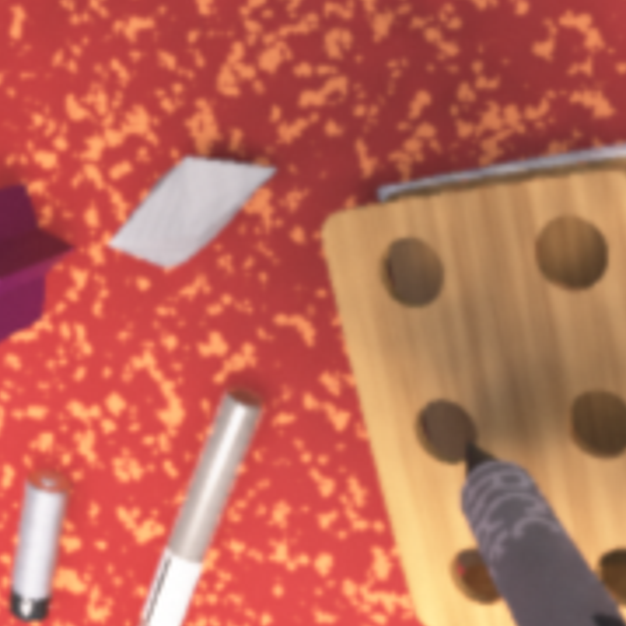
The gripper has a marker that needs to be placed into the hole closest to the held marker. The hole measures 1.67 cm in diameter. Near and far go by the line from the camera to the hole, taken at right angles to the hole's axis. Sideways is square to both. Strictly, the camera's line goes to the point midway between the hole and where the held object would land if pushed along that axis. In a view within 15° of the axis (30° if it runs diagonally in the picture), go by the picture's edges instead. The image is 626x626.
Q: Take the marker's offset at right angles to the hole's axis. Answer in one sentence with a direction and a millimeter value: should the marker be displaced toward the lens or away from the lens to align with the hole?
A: It should be displaced 4 mm away from the lens.
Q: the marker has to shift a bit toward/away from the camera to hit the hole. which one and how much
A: away, 4 mm
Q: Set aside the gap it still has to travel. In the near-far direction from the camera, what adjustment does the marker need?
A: Move it farther from the camera.
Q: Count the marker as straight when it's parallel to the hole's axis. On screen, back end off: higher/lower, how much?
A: Lower, 22.6°
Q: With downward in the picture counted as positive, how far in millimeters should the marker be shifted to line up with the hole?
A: -6 mm
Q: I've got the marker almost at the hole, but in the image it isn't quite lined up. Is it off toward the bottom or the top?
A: bottom
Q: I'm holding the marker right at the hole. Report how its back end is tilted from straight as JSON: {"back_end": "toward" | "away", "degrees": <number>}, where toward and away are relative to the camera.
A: {"back_end": "toward", "degrees": 28.3}
